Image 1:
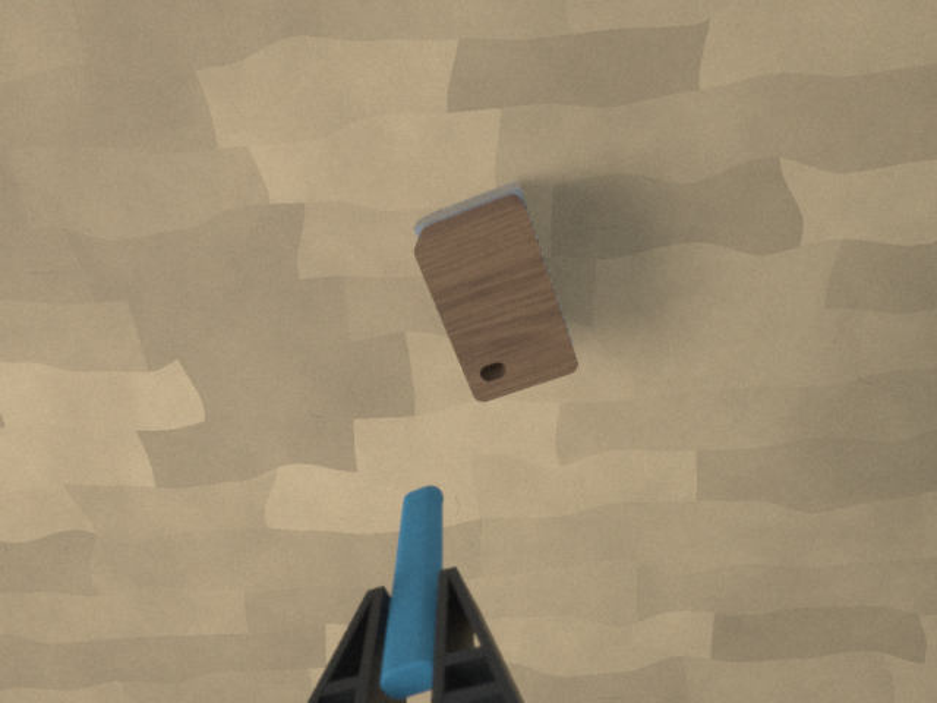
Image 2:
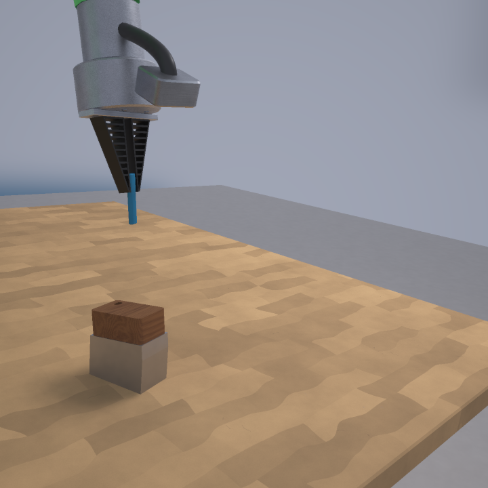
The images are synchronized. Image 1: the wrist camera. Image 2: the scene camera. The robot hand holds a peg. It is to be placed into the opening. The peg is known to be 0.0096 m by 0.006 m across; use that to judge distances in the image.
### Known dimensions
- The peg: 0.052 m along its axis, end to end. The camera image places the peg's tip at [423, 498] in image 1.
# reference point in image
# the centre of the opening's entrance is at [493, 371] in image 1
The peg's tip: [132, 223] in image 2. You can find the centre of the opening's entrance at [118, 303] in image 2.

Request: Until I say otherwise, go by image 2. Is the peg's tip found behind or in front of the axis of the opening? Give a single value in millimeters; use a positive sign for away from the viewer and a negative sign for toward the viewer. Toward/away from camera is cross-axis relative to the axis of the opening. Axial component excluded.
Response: 3.8
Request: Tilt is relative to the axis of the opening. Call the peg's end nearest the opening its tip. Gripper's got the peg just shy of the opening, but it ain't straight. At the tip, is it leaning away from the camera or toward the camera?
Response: Away
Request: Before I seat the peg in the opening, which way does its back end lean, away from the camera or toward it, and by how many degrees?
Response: Toward the camera, by 6 degrees.
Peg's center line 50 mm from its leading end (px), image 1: [411, 671]
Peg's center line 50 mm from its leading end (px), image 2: [130, 175]
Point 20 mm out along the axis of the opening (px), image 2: [117, 285]
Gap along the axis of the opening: 83.9 mm
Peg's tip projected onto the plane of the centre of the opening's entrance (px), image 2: [136, 301]
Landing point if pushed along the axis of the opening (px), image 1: [440, 356]
